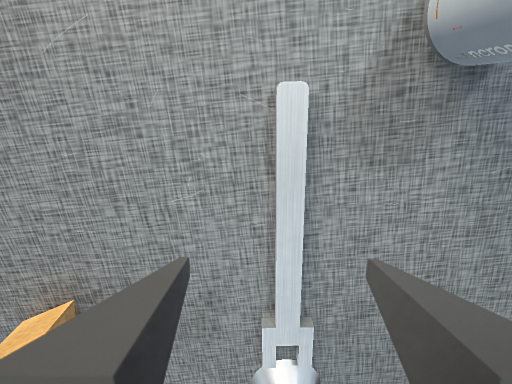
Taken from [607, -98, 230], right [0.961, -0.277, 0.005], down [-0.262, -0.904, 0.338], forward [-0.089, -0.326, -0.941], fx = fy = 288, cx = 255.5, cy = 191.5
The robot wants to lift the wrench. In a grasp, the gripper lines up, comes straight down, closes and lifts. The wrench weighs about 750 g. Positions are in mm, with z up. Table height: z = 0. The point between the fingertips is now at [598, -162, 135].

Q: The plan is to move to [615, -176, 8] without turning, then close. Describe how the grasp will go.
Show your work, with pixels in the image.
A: Open fingertips: [249, 183] and [332, 184]
Their height above the table: 8 mm
Way in: clear.
The fingers overlap it by 6 mm from their tips.
Width at the pads: 22 mm
Once gripped, the pads press on it head-on.
Weight: about 750 g
Center of mass: [288, 259], 72 mm horizontally from the middle of where it's gripped
That's more twist than the pads can resist.
Answer: It swings in the fingers, since they grip too far from its center of mass.

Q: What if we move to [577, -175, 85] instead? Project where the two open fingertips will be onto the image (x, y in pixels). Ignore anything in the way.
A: [182, 241] and [301, 242]

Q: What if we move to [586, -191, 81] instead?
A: [207, 256] and [320, 258]

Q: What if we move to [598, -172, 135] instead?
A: [199, 285] and [370, 287]

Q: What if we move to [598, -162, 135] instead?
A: [191, 265] and [368, 267]

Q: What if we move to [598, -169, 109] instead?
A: [206, 244] and [348, 245]

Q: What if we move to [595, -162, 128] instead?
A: [187, 255] and [354, 257]

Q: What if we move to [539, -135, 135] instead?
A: [14, 242] and [198, 244]
